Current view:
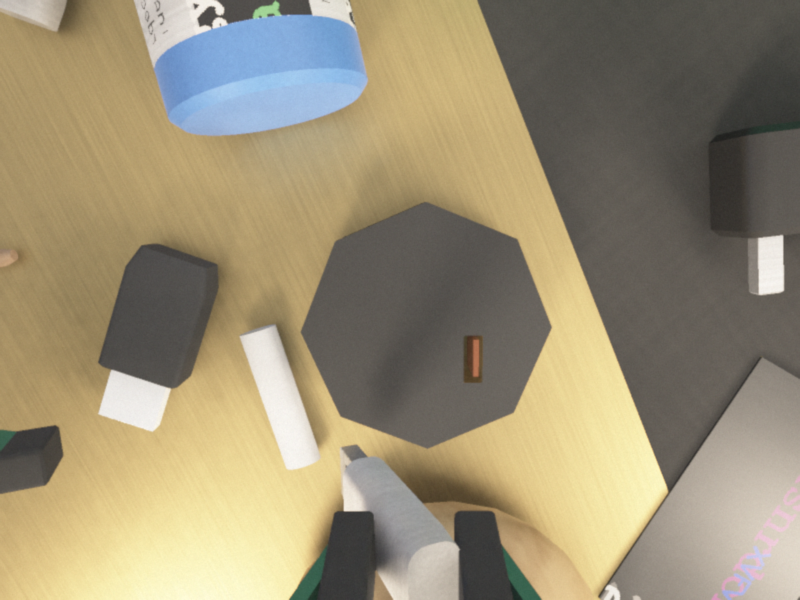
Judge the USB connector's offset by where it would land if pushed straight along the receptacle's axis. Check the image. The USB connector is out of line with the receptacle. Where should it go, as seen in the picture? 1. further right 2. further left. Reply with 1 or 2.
1
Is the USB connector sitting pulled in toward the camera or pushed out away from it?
Pushed out away from the camera, 20.1 mm.
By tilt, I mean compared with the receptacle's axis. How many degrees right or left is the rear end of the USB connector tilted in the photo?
20° right.
